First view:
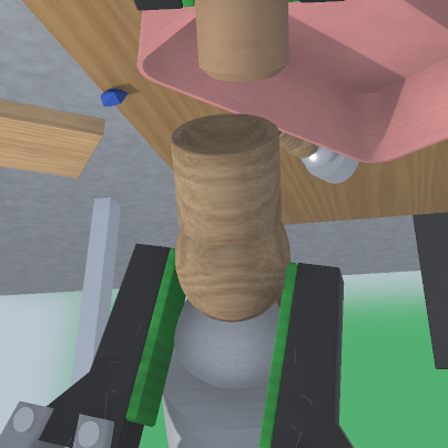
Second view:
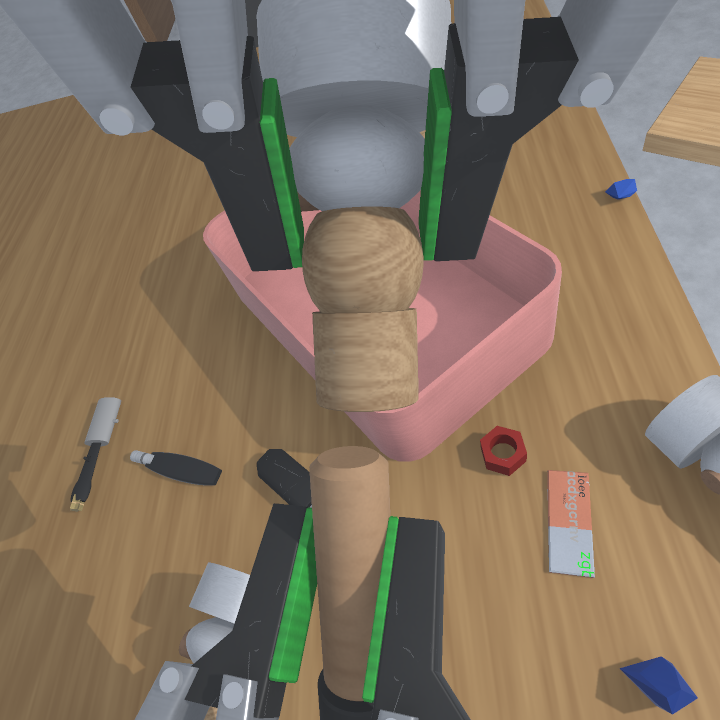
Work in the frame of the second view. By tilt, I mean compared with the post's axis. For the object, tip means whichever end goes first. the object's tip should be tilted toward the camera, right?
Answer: no
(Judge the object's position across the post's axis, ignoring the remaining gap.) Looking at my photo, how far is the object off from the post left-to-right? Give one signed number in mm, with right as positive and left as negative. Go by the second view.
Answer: +4.9 mm
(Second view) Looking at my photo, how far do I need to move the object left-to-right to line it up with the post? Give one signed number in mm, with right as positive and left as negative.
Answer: -4.9 mm
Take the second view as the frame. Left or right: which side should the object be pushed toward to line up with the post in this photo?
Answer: left
